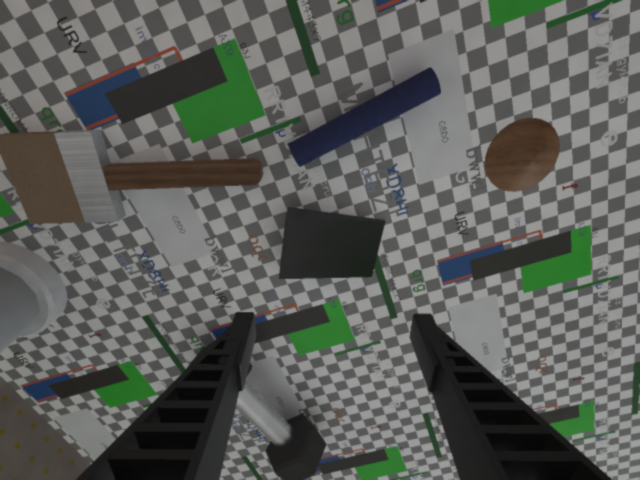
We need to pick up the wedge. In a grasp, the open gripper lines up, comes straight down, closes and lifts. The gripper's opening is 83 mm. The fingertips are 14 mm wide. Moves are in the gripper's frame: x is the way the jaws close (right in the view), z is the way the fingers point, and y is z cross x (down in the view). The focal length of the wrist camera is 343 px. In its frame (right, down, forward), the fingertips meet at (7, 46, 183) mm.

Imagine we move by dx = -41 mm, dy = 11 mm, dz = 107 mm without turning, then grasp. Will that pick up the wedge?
No.
